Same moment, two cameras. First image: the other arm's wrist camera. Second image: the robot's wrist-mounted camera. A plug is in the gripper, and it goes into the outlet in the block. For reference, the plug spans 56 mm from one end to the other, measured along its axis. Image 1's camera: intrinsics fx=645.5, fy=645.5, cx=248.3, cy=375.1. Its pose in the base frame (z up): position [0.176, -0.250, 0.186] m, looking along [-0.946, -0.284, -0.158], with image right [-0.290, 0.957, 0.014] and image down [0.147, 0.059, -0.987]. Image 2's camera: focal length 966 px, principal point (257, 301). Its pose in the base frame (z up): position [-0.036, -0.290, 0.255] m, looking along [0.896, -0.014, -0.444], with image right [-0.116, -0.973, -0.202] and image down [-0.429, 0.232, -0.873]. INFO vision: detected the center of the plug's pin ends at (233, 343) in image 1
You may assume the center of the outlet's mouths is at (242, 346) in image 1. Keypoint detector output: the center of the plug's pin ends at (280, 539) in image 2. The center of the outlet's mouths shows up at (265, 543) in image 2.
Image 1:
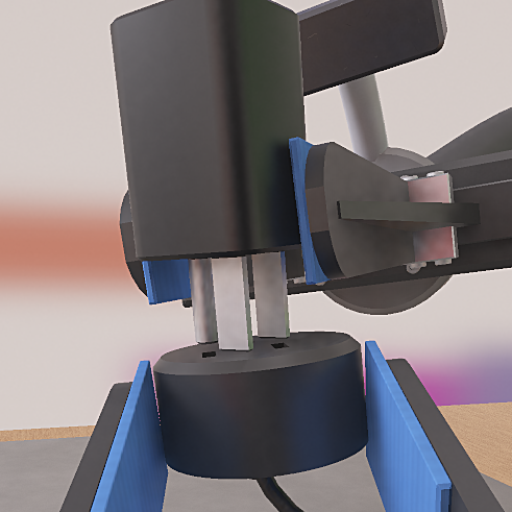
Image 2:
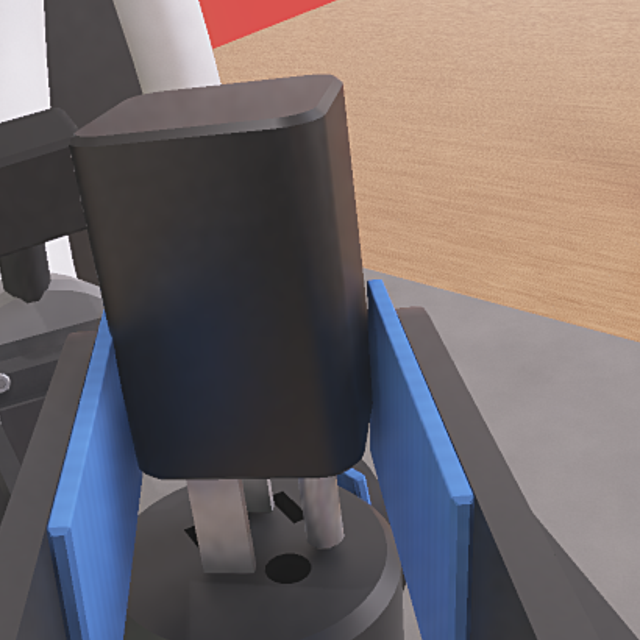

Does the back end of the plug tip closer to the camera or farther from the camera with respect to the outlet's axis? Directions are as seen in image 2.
farther
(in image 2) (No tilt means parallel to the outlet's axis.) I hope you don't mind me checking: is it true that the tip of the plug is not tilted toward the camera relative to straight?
No
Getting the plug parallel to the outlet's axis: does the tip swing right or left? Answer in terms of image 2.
left
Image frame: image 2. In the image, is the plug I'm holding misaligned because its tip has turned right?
Yes
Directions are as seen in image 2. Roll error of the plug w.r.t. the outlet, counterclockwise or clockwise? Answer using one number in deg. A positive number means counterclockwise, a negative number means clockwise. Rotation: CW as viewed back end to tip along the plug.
51
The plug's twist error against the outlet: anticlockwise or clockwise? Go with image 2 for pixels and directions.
The twist error is anticlockwise.
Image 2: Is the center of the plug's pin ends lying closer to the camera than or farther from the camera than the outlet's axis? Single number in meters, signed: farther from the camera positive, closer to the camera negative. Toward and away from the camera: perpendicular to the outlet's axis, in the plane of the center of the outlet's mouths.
-0.0004
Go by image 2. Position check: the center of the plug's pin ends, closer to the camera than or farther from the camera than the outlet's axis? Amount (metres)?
closer, 0.0004 m
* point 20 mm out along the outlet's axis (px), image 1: (229, 237)
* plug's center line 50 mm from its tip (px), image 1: (208, 55)
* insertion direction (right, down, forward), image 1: [0.11, 0.98, 0.16]
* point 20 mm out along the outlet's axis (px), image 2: (251, 407)
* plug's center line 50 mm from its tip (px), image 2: (219, 157)
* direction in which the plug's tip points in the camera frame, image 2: [0.14, 0.92, 0.37]
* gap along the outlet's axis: 0.0007 m
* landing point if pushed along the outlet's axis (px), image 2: (280, 544)
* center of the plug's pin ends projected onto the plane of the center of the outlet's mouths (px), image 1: (233, 347)
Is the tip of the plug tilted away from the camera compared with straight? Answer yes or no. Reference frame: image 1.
yes
